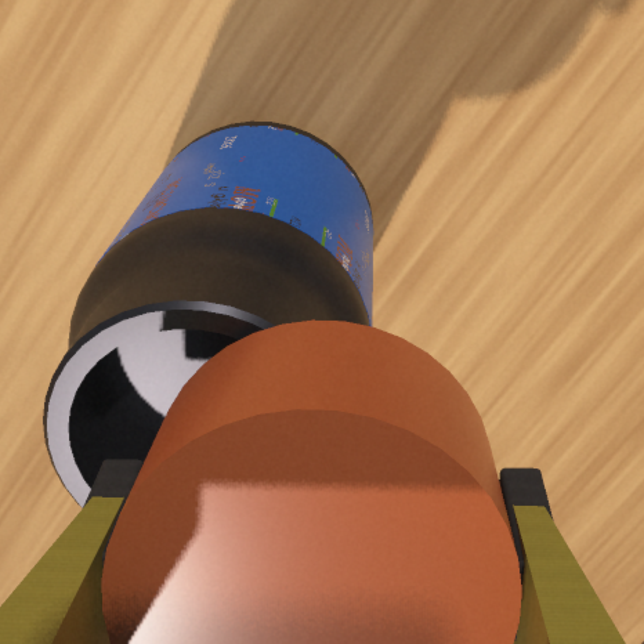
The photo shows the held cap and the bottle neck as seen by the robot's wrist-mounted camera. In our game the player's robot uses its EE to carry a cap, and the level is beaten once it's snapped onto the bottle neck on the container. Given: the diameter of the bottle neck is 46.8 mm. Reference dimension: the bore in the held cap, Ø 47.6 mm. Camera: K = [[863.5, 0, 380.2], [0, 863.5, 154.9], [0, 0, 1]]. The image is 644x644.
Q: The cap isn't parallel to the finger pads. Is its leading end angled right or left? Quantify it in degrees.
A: 0 degrees
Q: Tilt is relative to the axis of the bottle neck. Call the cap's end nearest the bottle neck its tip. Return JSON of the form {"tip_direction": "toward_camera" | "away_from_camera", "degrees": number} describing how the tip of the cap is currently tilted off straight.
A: {"tip_direction": "away_from_camera", "degrees": 6}
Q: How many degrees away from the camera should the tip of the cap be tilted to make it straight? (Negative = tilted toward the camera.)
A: -6°
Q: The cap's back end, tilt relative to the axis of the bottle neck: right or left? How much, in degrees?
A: Left, 1 degree
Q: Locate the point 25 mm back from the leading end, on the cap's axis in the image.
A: [312, 594]
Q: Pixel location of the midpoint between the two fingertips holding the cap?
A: [322, 499]
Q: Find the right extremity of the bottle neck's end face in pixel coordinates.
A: [336, 464]
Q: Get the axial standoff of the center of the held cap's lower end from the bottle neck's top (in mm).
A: 4.0 mm
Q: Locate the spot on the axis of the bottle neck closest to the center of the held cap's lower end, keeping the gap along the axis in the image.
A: [188, 456]
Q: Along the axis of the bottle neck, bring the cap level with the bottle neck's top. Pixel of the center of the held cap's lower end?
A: [325, 460]
